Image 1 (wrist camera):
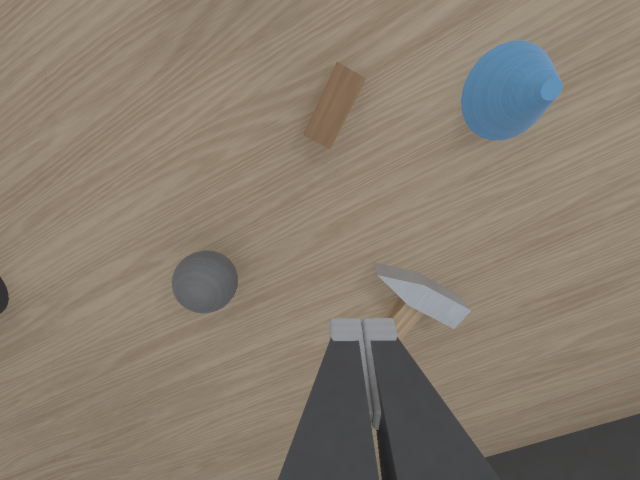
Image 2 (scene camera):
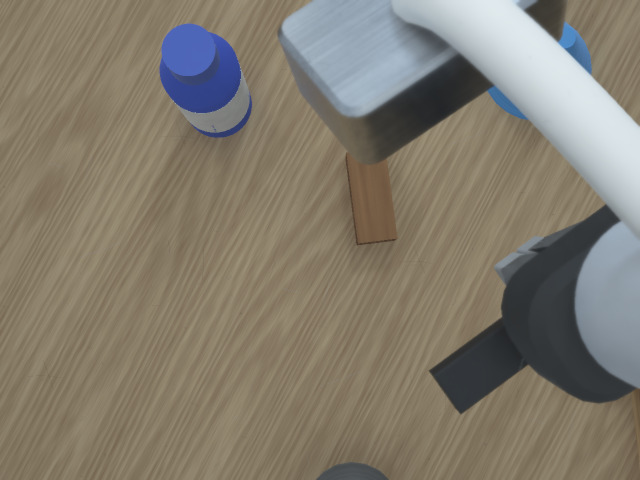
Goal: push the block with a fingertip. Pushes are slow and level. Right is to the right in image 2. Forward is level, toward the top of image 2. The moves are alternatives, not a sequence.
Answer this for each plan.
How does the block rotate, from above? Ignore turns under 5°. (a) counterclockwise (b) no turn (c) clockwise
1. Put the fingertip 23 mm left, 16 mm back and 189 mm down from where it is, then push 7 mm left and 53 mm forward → a
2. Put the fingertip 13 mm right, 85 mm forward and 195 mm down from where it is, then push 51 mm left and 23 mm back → a
